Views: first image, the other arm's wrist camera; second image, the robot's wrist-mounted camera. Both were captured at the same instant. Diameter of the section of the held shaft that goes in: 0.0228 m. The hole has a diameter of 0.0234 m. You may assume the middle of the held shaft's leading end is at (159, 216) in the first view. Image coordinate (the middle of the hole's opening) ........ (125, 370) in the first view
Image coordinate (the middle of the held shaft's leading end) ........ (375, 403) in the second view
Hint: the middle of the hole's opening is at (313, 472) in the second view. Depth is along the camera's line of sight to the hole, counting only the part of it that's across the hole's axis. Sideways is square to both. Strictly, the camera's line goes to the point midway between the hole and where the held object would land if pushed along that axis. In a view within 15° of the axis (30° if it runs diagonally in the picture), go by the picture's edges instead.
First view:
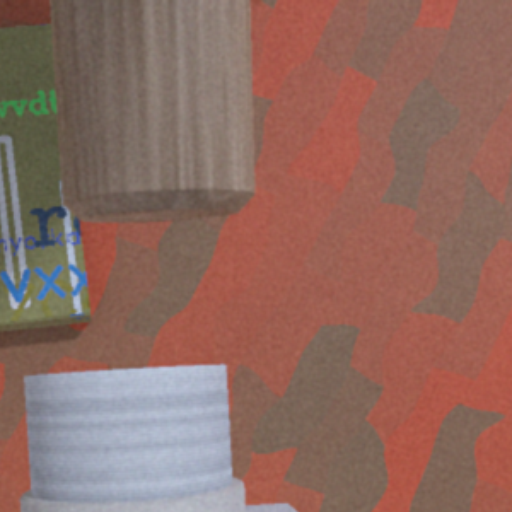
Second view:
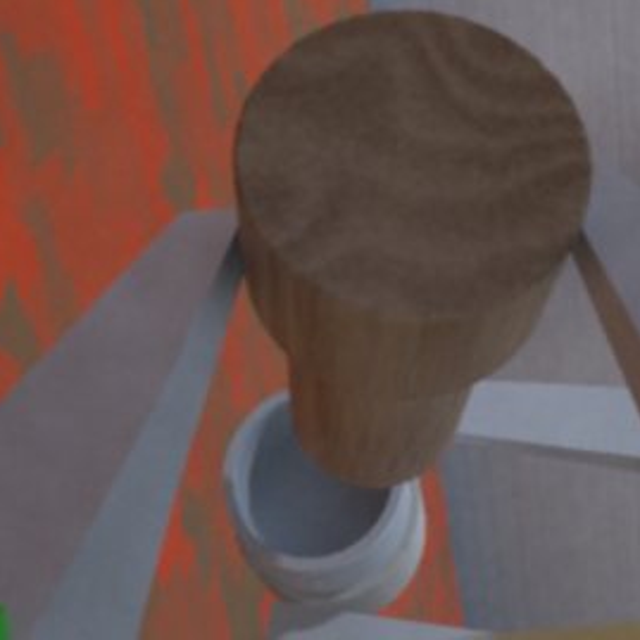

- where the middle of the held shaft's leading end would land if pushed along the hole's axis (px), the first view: (167, 367)
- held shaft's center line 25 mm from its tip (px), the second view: (385, 334)
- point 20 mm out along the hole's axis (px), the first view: (116, 218)
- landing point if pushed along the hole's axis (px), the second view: (384, 443)
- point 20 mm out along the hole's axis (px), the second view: (294, 430)

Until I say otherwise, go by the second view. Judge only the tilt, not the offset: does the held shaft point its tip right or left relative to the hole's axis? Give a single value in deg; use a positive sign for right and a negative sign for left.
-7

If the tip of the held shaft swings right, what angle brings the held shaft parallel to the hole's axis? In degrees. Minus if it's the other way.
7

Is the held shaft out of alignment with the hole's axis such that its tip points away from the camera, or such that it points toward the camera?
away

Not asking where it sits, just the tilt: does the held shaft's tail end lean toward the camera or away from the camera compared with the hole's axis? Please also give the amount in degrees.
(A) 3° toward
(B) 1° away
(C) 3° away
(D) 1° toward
A

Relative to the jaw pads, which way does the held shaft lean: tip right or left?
left
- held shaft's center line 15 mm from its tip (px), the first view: (153, 84)

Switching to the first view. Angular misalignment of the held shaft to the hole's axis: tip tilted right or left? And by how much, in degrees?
left, 1°

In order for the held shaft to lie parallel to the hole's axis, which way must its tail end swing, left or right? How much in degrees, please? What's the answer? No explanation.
left, 1°
